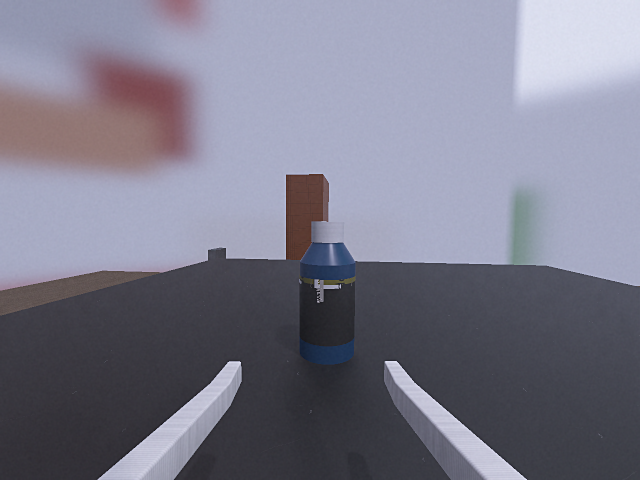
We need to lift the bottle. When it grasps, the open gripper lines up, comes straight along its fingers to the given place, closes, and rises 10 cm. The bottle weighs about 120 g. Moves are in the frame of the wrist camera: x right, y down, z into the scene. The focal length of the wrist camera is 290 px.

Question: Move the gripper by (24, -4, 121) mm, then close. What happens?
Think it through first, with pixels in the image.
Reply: Open fingertips: (308, 302) and (381, 302)
Their height above the table: 46 mm
Way in: a finger hits the bottle at (308, 310).
Answer: A finger hits the bottle on the way in.
